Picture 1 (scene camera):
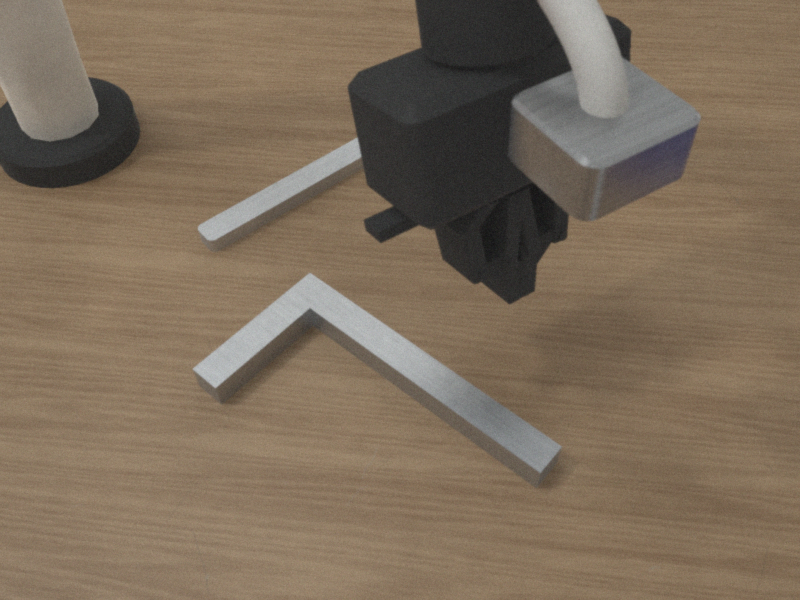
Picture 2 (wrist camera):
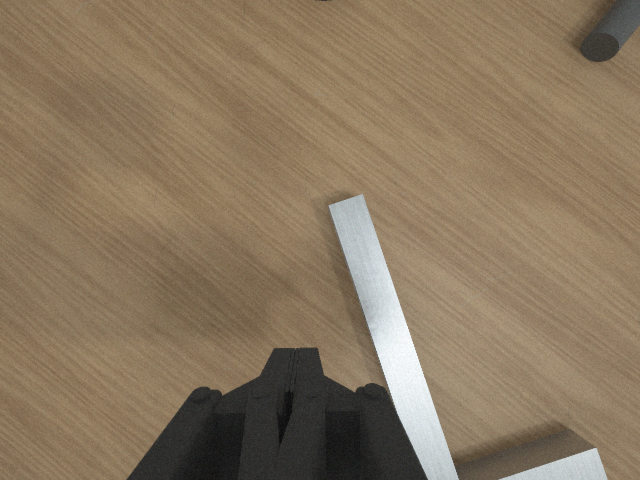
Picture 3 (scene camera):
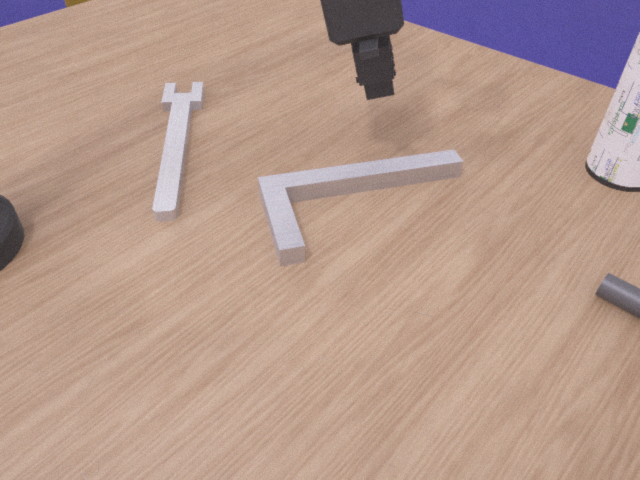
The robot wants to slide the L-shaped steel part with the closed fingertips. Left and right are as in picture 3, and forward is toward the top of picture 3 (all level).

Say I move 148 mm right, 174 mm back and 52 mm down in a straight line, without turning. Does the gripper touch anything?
Yes
